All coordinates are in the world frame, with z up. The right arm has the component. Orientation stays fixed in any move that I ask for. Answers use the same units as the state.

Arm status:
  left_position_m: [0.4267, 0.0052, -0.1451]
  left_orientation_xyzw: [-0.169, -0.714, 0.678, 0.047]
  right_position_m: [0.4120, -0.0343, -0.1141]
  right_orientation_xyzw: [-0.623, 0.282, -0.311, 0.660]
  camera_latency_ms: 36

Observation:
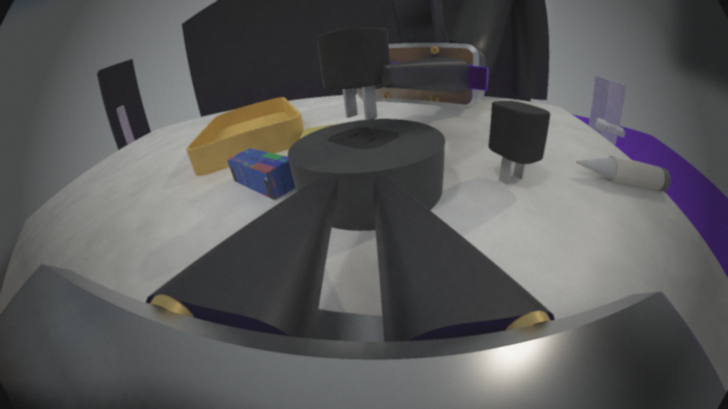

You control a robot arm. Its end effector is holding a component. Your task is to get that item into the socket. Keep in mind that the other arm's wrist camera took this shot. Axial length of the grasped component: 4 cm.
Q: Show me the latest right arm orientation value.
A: [-0.623, 0.282, -0.311, 0.660]
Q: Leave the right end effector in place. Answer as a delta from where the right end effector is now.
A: [0.0000, 0.0000, 0.0000]
